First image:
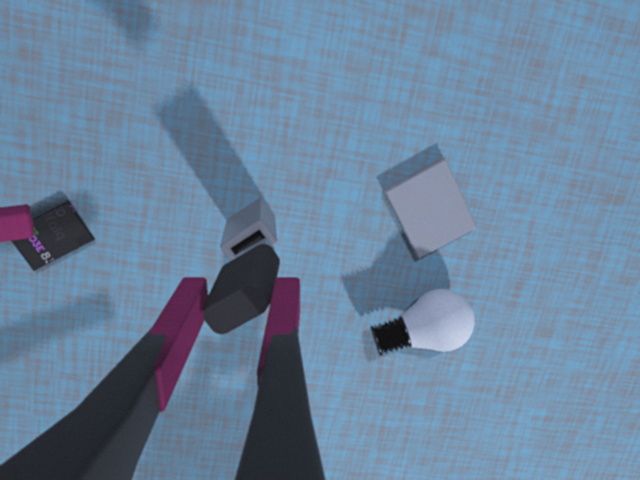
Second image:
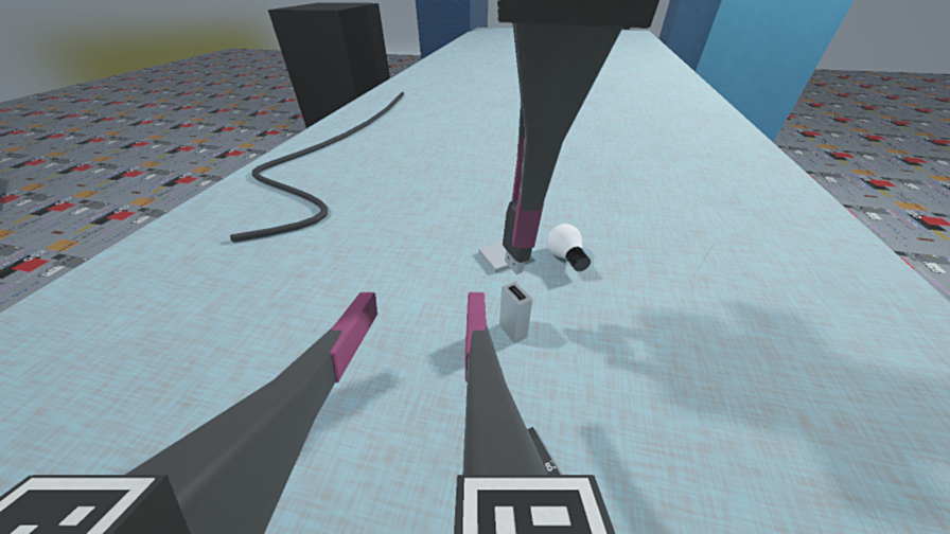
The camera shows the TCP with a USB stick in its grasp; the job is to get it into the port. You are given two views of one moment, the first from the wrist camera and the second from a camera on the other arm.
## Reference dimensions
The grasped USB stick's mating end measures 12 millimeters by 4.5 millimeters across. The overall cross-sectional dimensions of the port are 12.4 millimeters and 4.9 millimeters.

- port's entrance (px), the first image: (248, 244)
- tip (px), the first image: (255, 251)
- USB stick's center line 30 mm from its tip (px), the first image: (241, 293)
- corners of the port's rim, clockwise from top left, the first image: (229, 248), (259, 228), (267, 240), (238, 259)
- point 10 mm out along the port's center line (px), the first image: (247, 253)
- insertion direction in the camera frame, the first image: [-0.11, -0.30, 0.95]
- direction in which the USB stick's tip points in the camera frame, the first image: [0.00, -0.33, 0.94]
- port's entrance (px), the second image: (517, 292)
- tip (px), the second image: (513, 266)
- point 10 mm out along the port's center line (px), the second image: (518, 280)
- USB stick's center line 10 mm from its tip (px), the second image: (515, 253)
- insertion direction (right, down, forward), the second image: [0.01, 0.75, 0.66]
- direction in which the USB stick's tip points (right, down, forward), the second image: [-0.03, 0.68, 0.74]
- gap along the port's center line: 17.6 mm
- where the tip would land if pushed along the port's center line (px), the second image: (511, 289)
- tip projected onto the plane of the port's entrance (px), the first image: (255, 235)
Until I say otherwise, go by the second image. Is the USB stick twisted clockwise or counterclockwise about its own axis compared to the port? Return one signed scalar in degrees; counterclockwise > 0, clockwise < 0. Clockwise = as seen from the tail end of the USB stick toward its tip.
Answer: -1
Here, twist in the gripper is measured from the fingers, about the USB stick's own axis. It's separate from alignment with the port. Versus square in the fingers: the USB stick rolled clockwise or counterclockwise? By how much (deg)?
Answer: counterclockwise, 31°
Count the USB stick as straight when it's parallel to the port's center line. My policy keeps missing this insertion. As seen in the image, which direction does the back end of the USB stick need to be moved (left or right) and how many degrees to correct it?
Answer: Left, 3 degrees
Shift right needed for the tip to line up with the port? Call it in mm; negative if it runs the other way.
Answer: 3.3
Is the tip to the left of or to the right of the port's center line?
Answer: left
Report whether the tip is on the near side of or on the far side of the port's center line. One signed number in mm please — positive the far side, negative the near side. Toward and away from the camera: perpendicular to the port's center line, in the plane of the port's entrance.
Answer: 2.2
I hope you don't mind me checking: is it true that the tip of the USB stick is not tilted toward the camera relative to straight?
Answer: Yes
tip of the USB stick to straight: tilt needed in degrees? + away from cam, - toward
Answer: -6°
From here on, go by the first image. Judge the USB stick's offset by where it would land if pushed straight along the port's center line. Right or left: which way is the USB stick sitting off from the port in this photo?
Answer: right
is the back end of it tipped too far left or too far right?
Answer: left
